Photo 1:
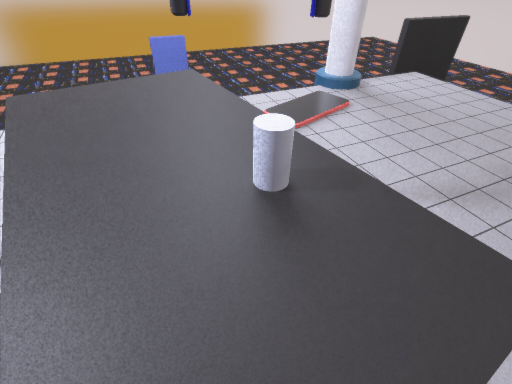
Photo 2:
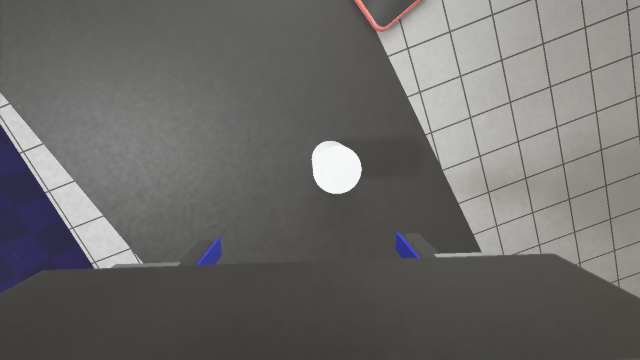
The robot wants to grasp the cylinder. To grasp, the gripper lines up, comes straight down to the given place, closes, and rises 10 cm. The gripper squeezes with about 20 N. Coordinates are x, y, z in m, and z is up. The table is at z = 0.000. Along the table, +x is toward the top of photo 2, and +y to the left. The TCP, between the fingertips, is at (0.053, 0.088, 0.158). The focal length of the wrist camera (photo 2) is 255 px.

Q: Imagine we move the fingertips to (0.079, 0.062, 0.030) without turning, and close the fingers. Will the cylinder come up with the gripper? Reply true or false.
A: true

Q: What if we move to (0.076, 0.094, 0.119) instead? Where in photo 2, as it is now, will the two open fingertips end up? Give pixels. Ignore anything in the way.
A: (229, 182) and (367, 179)

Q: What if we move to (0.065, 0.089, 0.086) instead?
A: (250, 186) and (363, 184)
